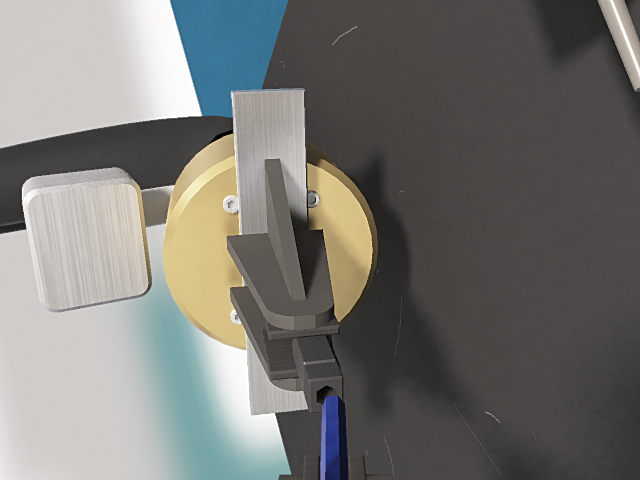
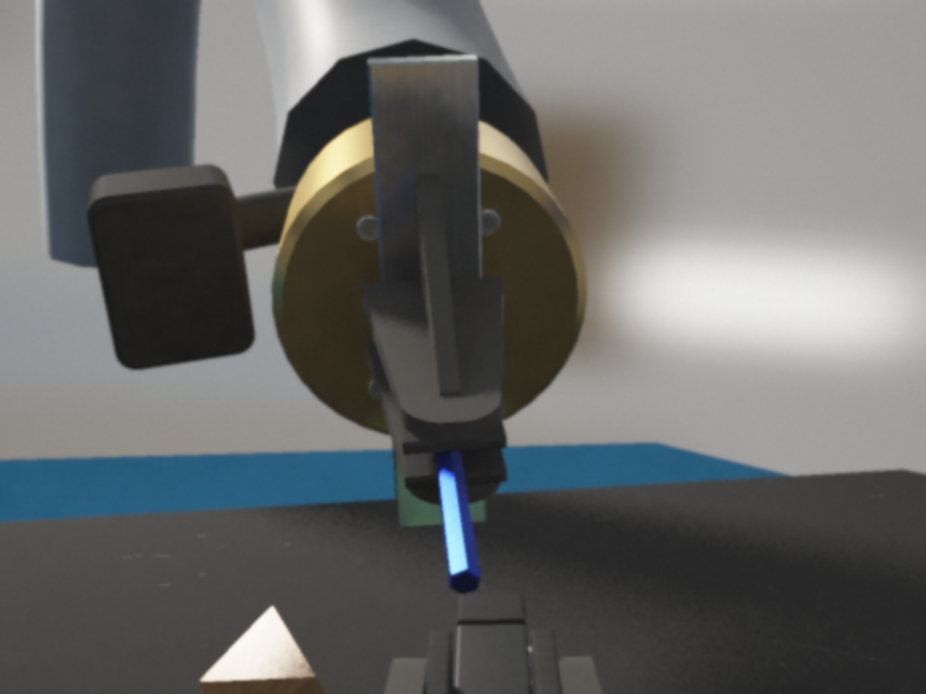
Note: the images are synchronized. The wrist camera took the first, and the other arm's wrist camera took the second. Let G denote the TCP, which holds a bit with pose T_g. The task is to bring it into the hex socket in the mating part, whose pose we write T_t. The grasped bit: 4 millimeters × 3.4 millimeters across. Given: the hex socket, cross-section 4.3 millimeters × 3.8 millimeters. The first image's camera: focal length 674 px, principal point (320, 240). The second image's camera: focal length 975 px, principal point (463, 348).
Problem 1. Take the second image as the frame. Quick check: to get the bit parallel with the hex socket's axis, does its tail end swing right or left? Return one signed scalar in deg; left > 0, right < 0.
-6

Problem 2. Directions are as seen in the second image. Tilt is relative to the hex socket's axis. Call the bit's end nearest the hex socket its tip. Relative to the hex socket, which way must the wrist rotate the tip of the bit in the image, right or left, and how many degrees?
Left, 6 degrees

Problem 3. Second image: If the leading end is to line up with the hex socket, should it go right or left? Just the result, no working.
right

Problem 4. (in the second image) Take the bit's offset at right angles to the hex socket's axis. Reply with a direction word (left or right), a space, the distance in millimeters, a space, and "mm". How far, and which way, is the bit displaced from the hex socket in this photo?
left 3.0 mm

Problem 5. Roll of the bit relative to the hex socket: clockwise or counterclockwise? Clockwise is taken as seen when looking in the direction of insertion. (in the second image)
clockwise

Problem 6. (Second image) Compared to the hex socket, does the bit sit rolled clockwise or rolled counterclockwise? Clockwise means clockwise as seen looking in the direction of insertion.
clockwise

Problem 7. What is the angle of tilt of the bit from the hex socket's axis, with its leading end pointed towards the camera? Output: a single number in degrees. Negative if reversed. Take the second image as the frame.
-10

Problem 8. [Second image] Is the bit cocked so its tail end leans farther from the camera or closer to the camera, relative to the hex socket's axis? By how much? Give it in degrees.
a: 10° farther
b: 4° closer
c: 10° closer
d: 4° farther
c

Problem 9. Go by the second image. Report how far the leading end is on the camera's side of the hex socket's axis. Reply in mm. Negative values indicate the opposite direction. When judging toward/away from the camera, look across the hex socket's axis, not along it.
0.1
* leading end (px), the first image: (333, 404)
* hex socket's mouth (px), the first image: (326, 395)
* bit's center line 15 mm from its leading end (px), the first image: (334, 450)
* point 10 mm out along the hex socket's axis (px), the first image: (337, 426)
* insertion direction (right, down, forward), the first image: [-0.17, -0.31, 0.94]
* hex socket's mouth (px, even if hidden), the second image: (491, 619)
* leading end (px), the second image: (465, 583)
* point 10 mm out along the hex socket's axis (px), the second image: (490, 576)
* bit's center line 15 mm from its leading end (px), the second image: (455, 511)
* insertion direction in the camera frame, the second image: [-0.02, 0.24, -0.97]
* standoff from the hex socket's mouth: 8.0 mm
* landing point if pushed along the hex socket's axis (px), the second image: (463, 617)
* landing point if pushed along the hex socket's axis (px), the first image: (325, 381)
